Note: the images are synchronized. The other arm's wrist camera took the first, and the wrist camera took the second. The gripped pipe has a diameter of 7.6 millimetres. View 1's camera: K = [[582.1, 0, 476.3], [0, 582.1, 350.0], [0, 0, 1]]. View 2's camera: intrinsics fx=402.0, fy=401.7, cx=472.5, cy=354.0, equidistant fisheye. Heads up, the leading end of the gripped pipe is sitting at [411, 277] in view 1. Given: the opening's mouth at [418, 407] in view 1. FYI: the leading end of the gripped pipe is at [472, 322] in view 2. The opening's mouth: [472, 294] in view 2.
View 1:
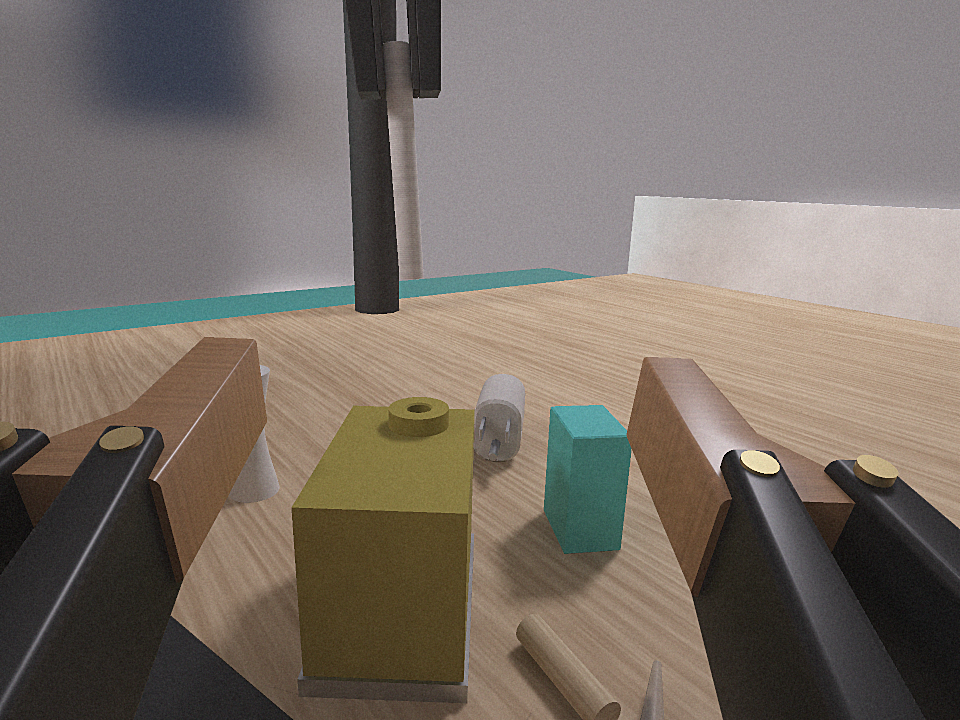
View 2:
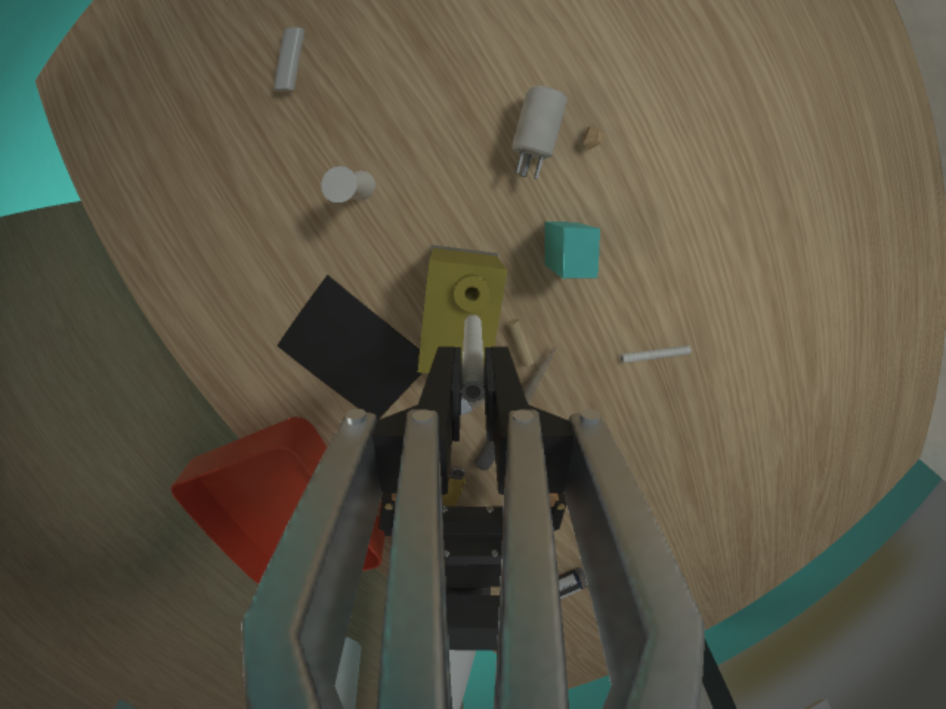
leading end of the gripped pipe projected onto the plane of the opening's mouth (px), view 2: [468, 298]
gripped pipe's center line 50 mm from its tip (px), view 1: [400, 106]
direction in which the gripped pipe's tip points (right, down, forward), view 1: [0.03, 0.96, 0.29]
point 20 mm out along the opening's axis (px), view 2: [474, 303]

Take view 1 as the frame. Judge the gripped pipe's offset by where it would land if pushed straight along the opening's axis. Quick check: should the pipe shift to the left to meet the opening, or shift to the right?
It should shift to the right.

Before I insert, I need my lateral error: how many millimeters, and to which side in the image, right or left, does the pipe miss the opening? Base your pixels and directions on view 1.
2 mm, left
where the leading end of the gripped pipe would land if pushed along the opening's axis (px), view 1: [412, 410]

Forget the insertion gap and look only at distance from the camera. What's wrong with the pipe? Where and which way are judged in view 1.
Too close to the camera.

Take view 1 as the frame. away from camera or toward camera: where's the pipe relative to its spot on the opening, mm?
toward camera, 2 mm
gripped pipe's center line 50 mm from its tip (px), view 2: [472, 369]
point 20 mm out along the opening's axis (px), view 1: [418, 351]

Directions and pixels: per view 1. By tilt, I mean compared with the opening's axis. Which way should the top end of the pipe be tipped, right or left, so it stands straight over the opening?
It should be tipped right.
